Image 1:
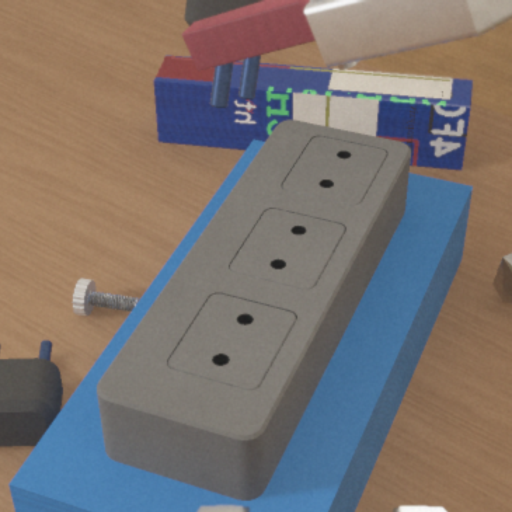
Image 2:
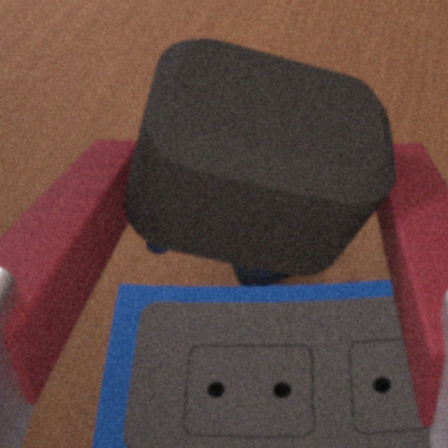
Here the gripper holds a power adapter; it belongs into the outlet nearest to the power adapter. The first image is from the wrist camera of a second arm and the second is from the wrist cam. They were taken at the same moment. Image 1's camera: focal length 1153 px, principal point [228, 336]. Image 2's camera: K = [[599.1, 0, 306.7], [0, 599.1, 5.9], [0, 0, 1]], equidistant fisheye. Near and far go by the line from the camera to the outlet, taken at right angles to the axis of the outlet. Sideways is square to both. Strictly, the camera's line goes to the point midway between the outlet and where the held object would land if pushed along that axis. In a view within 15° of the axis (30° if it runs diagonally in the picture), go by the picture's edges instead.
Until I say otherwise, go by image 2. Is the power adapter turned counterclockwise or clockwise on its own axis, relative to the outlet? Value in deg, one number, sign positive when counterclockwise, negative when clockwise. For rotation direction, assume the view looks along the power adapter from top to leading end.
-1
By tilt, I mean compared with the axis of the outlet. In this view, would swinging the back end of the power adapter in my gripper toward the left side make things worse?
No
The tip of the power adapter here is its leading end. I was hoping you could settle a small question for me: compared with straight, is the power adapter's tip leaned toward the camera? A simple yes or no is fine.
No
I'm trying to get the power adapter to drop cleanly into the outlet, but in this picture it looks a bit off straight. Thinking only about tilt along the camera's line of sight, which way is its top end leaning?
Toward the camera
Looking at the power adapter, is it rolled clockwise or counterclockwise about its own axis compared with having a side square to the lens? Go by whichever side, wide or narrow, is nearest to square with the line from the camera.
Counterclockwise
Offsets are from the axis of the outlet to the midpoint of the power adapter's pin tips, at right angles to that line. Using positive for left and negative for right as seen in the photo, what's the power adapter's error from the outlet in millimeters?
-3.8 mm
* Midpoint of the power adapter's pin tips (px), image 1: [232, 102]
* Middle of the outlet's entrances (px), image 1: [233, 339]
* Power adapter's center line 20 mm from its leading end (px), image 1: [244, 22]
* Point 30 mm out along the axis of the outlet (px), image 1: [231, 261]
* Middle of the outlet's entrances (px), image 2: [248, 390]
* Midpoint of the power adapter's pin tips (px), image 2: [209, 256]
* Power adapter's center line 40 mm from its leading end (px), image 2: [277, 114]
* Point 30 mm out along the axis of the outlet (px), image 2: [231, 354]
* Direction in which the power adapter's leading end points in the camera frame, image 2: [-0.34, 0.76, 0.56]
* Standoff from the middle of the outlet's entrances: 79.6 mm
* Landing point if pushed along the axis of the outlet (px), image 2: [263, 390]
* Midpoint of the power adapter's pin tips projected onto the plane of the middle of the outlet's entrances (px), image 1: [238, 330]
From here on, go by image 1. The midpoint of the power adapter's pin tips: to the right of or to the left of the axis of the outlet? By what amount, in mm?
Right, 1.6 mm
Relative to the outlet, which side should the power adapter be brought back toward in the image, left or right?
Left
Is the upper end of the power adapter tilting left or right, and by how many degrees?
Right, 10 degrees
